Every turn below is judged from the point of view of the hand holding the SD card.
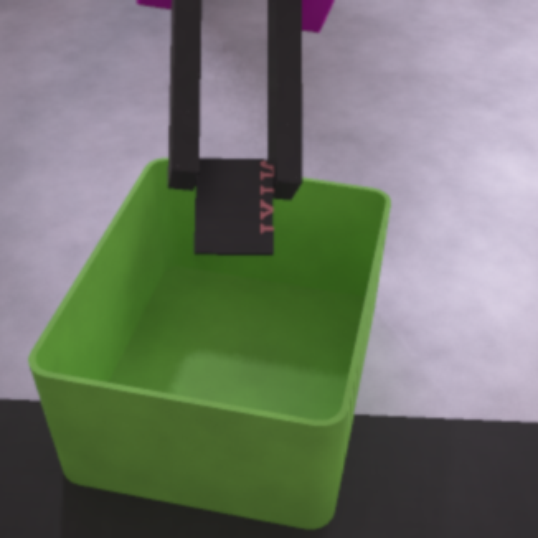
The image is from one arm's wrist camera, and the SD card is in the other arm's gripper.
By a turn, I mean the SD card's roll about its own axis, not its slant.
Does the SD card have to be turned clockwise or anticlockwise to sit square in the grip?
Anticlockwise
